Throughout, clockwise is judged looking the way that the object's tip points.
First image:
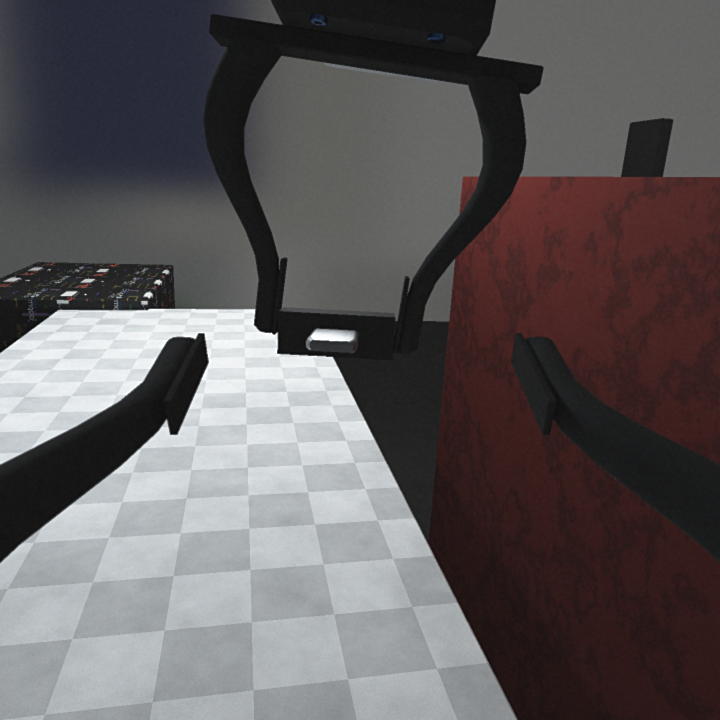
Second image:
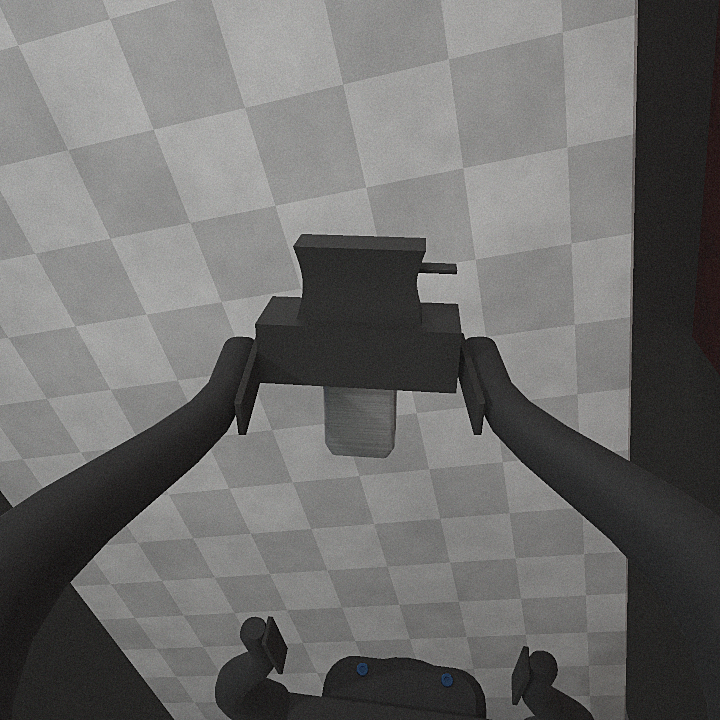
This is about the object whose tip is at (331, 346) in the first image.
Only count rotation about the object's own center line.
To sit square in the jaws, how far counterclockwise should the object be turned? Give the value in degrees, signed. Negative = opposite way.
6
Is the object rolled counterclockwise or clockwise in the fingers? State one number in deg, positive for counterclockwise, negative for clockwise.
-6
